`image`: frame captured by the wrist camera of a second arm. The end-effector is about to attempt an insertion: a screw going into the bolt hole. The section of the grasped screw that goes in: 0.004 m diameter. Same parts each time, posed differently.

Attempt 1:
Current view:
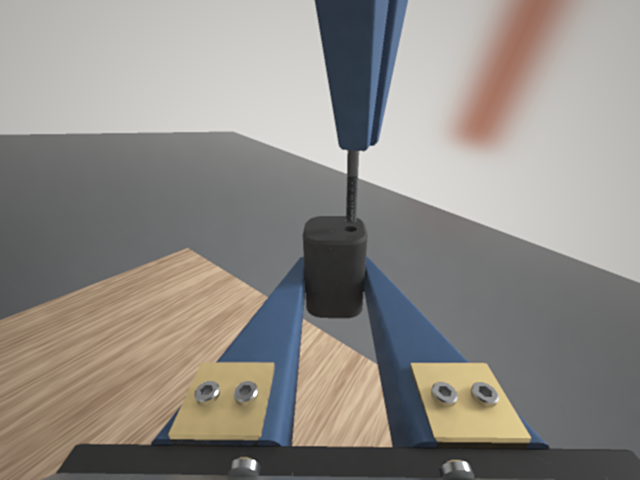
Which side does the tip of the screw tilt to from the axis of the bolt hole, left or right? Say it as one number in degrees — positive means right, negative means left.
0
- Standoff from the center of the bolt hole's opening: 3.2 mm

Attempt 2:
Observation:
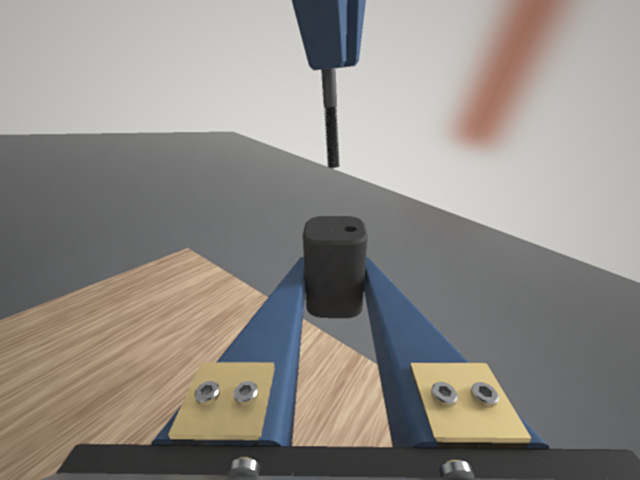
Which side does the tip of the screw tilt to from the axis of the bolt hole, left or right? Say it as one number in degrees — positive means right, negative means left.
4
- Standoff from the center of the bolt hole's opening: 24.3 mm

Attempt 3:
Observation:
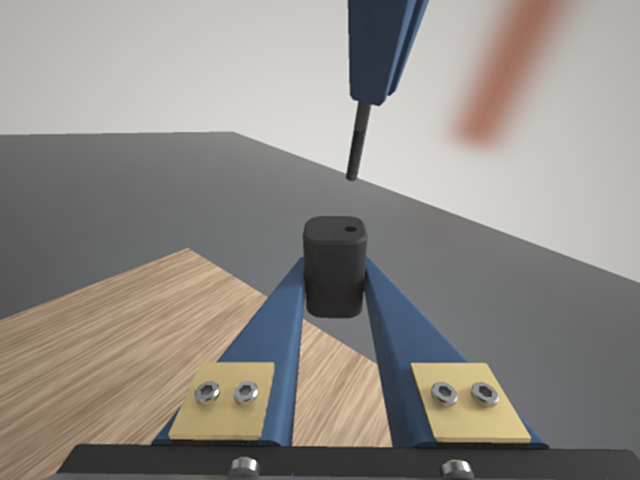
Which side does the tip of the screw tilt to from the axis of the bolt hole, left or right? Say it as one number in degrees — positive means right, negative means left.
-7
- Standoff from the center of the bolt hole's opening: 19.1 mm

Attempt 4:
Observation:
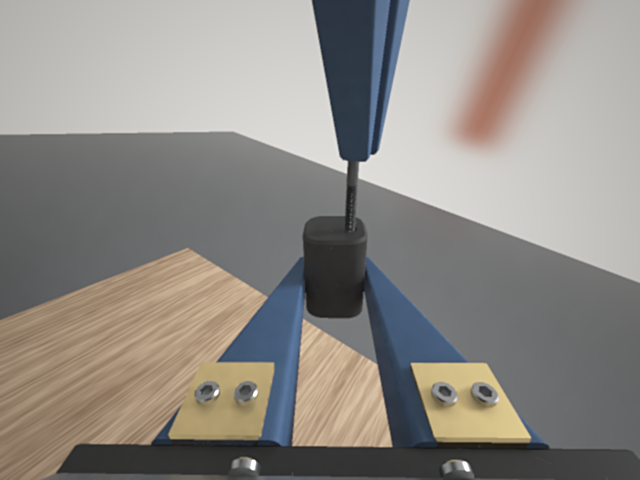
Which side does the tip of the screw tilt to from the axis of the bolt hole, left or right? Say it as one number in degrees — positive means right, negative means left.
-1
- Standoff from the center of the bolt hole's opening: 0.2 mm

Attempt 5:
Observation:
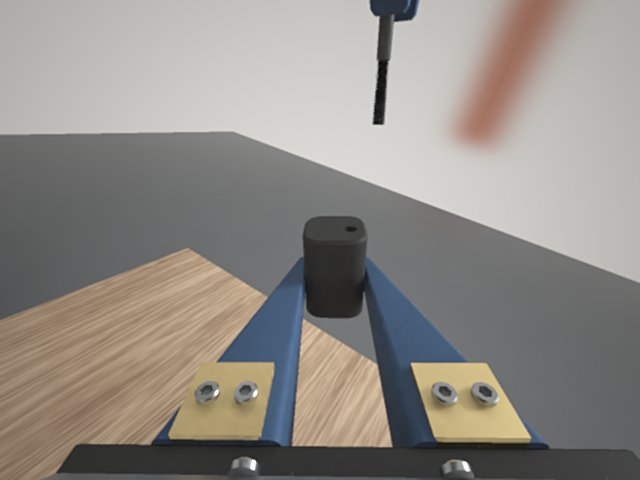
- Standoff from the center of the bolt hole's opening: 35.5 mm
